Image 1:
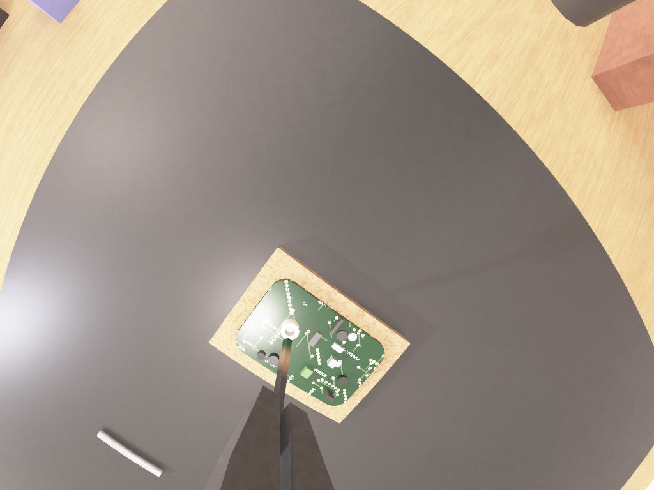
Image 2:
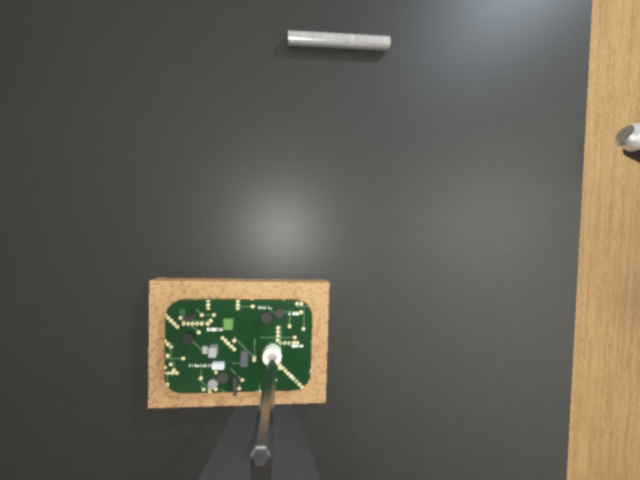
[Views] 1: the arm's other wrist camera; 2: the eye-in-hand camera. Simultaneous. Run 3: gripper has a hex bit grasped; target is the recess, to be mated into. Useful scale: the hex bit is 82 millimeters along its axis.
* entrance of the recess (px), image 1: (289, 331)
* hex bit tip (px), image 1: (287, 341)
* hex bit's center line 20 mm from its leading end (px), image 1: (284, 361)
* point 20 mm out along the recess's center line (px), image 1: (289, 345)
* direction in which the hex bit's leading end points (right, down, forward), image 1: [-0.04, -0.20, 0.98]
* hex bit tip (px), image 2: (271, 364)
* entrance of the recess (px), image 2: (271, 357)
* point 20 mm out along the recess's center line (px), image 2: (270, 373)
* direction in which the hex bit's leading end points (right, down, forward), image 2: [-0.10, 0.08, 0.99]
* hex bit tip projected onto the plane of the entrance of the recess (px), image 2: (272, 355)
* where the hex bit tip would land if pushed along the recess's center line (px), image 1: (287, 333)
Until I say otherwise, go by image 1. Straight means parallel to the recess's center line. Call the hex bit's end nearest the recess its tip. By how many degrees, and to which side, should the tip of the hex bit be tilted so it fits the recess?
3.0° to the left
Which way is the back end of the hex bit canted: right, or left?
It's canted left.
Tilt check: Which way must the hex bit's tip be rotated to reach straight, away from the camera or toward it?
The tip must be rotated 5.9° away from the camera.
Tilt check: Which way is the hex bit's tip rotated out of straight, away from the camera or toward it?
The tip is rotated 5.9° toward the camera.
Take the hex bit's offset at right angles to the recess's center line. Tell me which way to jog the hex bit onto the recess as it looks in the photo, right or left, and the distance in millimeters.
Right, 1.1 millimeters
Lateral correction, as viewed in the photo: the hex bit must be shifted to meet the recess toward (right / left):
Right
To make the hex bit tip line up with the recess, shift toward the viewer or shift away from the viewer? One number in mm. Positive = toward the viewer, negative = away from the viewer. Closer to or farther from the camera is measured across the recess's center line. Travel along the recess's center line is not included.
1.0
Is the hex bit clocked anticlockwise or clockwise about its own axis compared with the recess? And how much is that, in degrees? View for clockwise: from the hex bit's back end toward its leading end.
1.7 degrees clockwise
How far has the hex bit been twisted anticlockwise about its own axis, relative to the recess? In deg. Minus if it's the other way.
-1.7
